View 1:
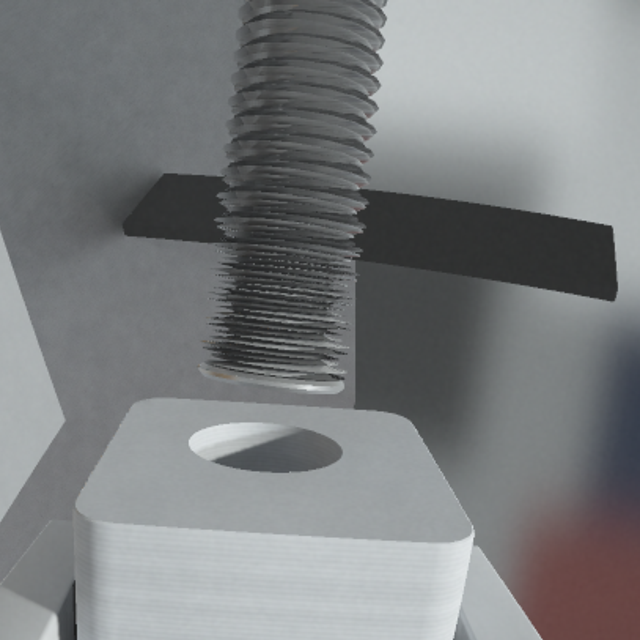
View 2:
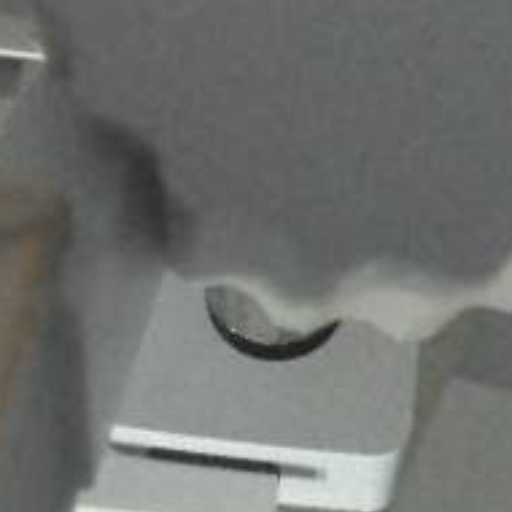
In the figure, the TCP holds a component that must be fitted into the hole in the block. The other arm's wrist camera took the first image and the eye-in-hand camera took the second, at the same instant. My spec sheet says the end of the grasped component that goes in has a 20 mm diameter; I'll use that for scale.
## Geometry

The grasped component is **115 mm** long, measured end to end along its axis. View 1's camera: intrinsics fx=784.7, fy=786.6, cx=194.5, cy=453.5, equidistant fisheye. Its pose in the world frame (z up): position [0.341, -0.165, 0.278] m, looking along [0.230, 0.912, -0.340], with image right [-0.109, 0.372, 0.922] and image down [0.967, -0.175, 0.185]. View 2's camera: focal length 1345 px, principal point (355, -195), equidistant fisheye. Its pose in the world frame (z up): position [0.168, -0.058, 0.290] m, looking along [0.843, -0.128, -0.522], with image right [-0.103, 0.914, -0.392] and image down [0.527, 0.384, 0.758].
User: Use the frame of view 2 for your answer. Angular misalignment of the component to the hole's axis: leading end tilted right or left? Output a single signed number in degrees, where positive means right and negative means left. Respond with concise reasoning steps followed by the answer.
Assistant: Leading end at (272, 277)
50 mm back along its center line: (309, 183)
If it were straight, that would be at (248, 146)
The difference has a component of 52.9 px right
At about 9.5 px/mm, that's 52.9 / 9.5 = 5.6 mm
Its back end leans asin(5.6 / 50) = 6° that way, so its leading end points left
Answer: -6

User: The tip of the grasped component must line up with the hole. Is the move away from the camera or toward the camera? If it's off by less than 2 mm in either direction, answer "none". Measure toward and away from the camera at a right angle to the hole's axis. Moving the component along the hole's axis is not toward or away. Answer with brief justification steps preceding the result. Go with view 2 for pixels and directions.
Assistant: View 2: leading end at (272, 277), hole at (276, 293)
View 1: leading end at (270, 382), hole at (265, 445)
Let g be the gap along the axis, d the offset away from view 2's camera, and s the offset to the right in view 2
s ≈ 0.0 mm
In view 2 it looks 2.3 mm out along the axis: 0.27 g + 0.96 d = 2.3
In view 1 it looks 8.3 mm out along the axis: 0.95 g - 0.1 d + 0.3 s = 8.3
Solving: g = 8.7 mm, d = -0.1 mm
Answer: none

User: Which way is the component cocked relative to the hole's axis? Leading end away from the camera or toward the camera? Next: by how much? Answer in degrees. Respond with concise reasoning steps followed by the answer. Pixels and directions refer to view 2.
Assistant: If it were straight, the component would be seen about 17° from end-on
It's seen about 12° from end-on
Its back end leans 17 - 12 = 5° toward the camera, so its leading end points away from the camera
Answer: away, 5°
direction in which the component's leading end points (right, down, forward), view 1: [-0.11, 0.97, 0.20]
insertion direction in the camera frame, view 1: [-0.04, 0.94, 0.33]
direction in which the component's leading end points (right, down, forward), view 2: [-0.13, 0.52, 0.84]
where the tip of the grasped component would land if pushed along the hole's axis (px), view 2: (276, 294)
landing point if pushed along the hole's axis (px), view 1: (266, 445)
